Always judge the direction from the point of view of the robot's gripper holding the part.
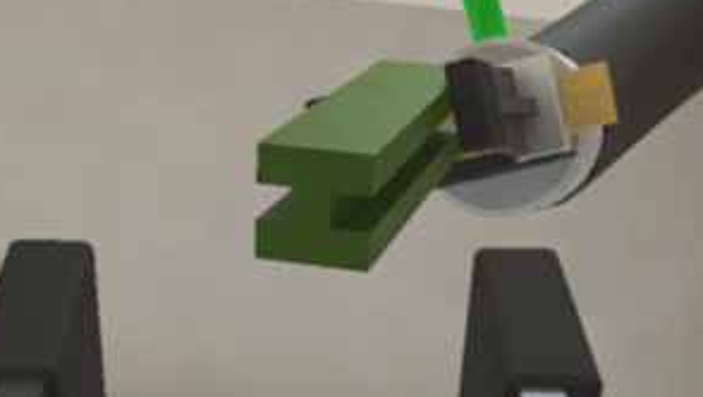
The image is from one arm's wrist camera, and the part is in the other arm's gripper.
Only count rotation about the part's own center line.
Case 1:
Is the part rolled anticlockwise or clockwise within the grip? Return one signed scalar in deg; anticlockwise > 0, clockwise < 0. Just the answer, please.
20
